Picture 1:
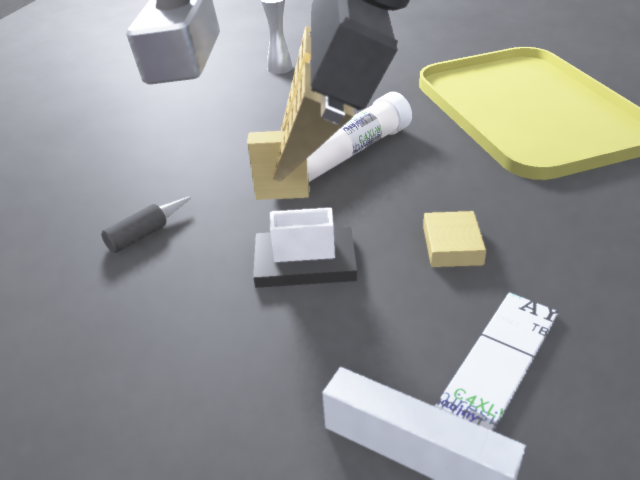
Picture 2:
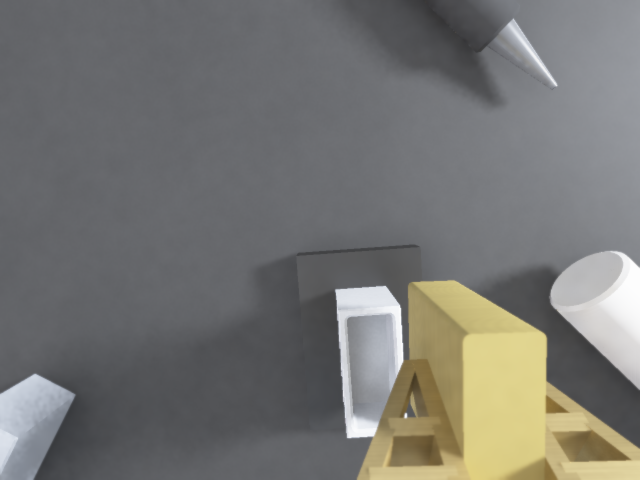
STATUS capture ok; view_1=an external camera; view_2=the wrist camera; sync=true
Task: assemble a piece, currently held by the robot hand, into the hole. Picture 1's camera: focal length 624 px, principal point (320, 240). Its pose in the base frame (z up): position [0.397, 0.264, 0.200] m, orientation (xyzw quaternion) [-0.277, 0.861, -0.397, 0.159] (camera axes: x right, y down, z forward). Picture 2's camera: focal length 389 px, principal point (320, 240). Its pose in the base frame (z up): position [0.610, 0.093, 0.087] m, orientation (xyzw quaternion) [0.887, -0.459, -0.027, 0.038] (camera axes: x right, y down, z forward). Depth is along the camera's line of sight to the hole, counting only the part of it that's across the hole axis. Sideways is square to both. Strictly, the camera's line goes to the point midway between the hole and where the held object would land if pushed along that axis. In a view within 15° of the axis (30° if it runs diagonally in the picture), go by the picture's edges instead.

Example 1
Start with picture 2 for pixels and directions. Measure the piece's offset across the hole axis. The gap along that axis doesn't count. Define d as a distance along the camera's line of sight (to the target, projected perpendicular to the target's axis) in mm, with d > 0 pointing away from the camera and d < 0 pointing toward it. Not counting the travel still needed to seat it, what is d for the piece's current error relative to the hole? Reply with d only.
-4
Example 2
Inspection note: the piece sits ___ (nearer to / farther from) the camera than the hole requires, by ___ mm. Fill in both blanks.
Nearer to, 4 mm
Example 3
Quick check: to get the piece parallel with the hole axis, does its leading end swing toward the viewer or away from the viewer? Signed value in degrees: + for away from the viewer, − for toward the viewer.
0.0
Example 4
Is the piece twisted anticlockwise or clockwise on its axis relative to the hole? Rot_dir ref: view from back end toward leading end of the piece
clockwise
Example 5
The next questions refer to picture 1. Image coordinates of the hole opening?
(301, 217)
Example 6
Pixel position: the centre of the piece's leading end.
(282, 192)
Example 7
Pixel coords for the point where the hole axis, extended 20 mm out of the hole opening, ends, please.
(298, 188)
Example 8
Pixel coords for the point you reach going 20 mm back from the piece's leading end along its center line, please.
(279, 162)
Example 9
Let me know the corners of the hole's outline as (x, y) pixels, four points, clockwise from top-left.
(274, 213), (328, 209), (329, 222), (273, 226)
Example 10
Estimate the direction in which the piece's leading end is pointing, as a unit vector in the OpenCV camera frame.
[0.05, 0.77, 0.63]
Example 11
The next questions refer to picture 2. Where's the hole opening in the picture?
(373, 373)
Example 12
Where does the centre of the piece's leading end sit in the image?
(433, 344)
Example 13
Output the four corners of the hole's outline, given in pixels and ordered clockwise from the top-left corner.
(346, 317), (392, 314), (399, 428), (354, 430)
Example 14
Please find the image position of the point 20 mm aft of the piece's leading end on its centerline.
(463, 383)
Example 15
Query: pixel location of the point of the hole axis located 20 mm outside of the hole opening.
(385, 415)
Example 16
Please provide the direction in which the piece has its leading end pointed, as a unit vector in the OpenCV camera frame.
[0.01, -0.09, 1.00]
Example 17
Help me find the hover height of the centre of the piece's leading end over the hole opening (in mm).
8
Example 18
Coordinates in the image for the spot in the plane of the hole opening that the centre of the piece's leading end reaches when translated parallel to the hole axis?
(424, 333)
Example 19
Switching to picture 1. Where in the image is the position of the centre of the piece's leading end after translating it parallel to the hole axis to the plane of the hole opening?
(283, 204)
